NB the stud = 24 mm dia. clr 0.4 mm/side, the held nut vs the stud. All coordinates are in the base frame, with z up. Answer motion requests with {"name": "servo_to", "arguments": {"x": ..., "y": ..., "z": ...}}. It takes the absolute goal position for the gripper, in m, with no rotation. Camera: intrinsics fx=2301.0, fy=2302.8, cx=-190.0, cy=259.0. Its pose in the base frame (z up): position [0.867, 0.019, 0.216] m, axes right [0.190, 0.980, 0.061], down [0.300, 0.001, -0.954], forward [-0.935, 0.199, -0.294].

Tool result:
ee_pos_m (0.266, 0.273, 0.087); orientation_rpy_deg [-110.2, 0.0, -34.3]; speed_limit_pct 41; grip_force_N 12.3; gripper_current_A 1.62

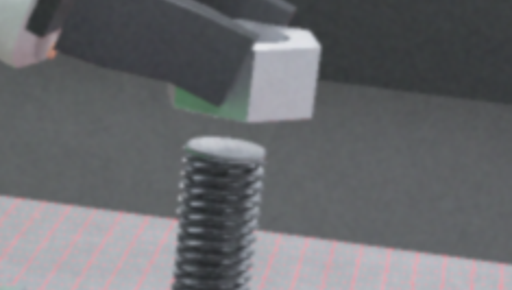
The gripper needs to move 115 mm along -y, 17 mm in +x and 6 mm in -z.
{"name": "servo_to", "arguments": {"x": 0.283, "y": 0.158, "z": 0.081}}

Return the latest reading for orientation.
[-110.2, 0.0, -34.3]
